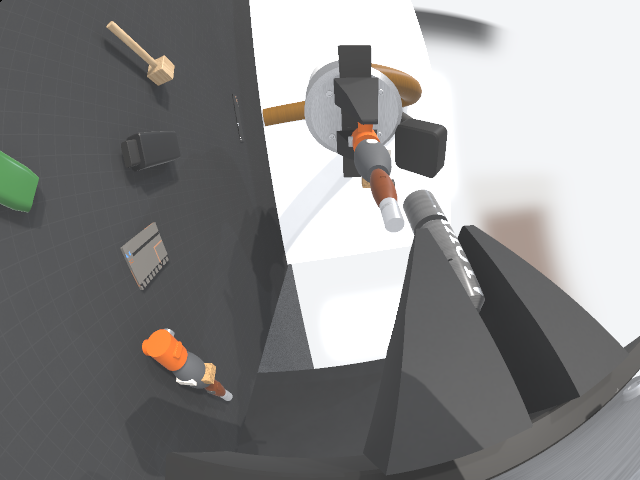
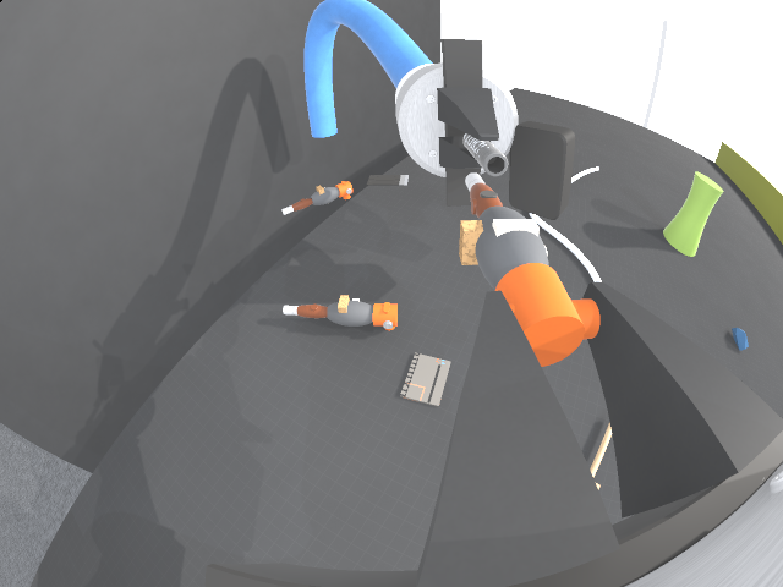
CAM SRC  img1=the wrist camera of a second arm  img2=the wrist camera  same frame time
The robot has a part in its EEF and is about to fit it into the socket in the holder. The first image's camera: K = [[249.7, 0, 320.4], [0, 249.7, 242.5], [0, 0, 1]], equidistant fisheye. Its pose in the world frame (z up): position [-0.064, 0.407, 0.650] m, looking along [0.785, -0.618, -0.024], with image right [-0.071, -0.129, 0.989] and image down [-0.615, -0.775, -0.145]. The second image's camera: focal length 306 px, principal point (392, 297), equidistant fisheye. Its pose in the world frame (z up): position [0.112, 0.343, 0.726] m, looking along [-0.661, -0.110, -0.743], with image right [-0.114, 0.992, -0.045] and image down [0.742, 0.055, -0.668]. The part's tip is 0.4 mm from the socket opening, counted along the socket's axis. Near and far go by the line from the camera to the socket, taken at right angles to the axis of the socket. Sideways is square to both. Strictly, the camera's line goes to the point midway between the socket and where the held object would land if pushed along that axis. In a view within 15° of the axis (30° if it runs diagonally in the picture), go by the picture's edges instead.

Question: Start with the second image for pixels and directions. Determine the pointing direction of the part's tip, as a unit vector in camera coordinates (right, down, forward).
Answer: [0.03, -0.67, 0.74]
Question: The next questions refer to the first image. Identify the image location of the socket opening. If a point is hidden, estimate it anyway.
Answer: (418, 202)
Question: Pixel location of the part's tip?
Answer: (395, 225)
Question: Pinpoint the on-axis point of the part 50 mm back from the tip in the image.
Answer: (372, 160)
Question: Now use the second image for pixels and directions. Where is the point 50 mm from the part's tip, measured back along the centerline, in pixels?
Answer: (508, 249)
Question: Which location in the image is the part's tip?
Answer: (473, 180)
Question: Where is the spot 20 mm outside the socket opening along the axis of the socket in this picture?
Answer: (514, 185)
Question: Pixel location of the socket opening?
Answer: (496, 165)
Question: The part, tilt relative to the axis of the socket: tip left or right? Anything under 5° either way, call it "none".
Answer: none
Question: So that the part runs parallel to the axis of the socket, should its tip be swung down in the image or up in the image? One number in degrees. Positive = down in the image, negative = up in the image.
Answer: -2
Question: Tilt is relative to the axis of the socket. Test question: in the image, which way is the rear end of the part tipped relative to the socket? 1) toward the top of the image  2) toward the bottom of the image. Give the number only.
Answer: 1
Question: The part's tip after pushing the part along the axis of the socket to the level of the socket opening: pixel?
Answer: (473, 179)
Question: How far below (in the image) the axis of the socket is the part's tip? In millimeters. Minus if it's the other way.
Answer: 7.2
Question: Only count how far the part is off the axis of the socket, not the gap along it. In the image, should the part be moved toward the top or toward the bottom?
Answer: Top
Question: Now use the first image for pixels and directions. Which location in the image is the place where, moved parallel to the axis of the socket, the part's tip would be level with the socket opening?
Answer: (395, 226)
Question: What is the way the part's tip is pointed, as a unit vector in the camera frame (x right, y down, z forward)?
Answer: [-0.02, 0.69, -0.72]
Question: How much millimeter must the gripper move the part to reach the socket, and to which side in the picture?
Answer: 9.8 mm to the right
